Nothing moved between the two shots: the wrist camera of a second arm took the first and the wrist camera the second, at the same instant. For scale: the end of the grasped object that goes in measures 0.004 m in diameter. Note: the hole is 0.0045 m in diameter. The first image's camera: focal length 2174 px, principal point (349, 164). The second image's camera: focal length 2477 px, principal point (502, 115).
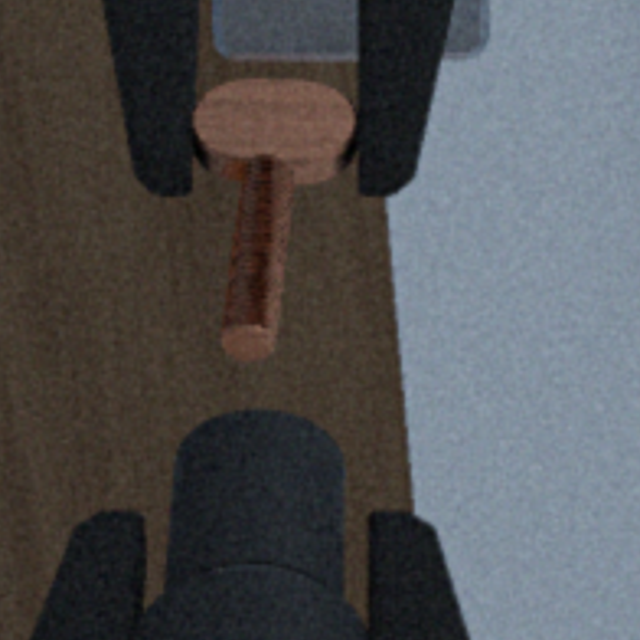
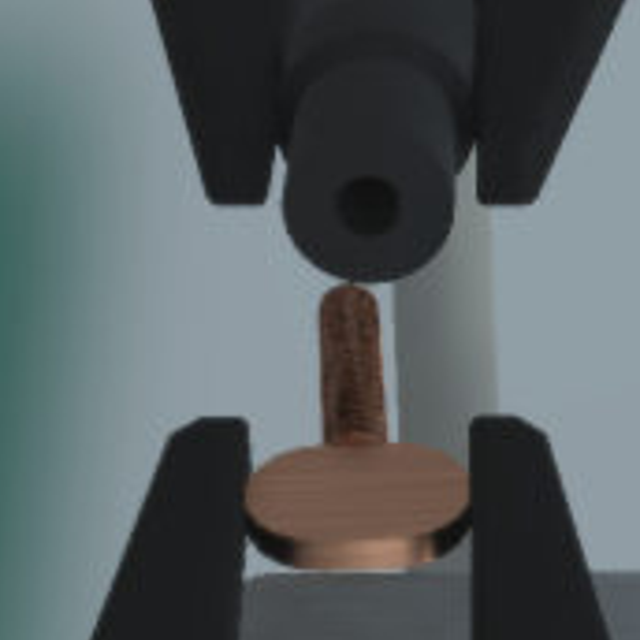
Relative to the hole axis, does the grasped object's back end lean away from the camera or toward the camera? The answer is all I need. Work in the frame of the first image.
Toward

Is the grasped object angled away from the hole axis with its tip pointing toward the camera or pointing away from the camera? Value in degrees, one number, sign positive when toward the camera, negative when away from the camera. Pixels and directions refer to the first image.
-6.2

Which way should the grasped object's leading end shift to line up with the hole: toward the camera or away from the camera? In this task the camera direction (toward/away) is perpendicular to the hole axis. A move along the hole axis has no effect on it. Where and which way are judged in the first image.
Away

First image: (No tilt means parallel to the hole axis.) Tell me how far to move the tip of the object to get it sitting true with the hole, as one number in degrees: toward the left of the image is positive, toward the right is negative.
-3.5°

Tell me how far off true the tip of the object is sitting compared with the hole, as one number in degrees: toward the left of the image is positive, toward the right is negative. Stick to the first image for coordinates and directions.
3.5°

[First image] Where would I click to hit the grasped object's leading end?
(247, 344)

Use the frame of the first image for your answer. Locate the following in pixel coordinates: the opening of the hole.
(259, 468)

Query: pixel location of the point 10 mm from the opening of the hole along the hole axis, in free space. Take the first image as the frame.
(263, 362)

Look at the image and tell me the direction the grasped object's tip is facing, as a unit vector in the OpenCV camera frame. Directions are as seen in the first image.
[-0.07, 0.72, -0.69]

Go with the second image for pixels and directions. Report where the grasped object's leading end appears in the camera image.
(348, 307)

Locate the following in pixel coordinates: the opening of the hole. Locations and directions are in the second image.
(368, 206)

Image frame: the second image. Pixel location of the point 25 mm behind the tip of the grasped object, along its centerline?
(360, 549)

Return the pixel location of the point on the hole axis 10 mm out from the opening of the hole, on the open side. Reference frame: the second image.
(362, 271)

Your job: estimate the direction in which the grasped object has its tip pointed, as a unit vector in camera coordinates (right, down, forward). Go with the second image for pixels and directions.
[-0.08, -0.47, 0.88]

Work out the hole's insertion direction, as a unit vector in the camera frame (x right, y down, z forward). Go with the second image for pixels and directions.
[-0.02, -0.38, 0.93]

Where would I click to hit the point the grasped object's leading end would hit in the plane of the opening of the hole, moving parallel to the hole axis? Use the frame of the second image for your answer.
(353, 251)

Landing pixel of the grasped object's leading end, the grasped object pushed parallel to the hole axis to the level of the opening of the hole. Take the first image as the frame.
(242, 434)
